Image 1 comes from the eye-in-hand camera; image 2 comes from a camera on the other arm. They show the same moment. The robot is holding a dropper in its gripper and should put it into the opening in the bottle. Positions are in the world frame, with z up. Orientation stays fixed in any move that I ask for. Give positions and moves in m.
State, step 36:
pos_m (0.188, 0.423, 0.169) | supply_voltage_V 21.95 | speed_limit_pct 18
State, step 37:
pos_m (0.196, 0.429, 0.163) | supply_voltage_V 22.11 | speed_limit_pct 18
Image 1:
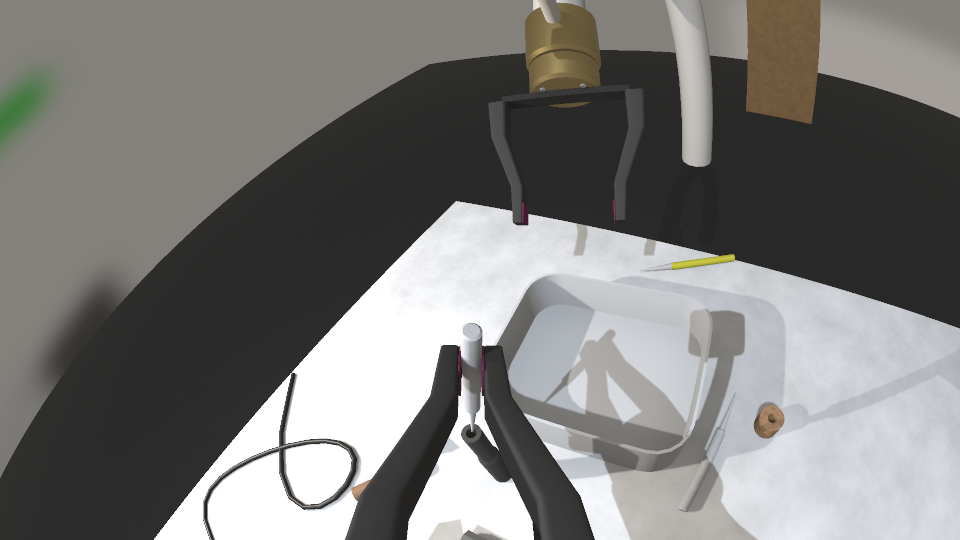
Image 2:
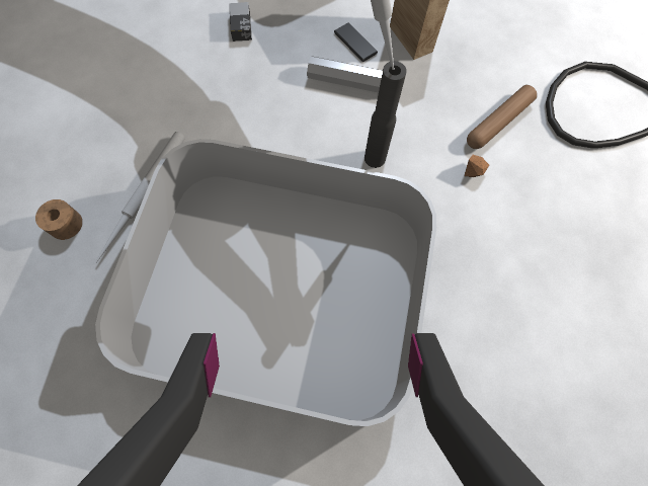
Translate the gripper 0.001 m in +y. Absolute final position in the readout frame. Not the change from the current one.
(0.196, 0.430, 0.163)

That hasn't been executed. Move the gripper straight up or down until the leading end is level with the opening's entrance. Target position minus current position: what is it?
(0.000, 0.000, -0.002)
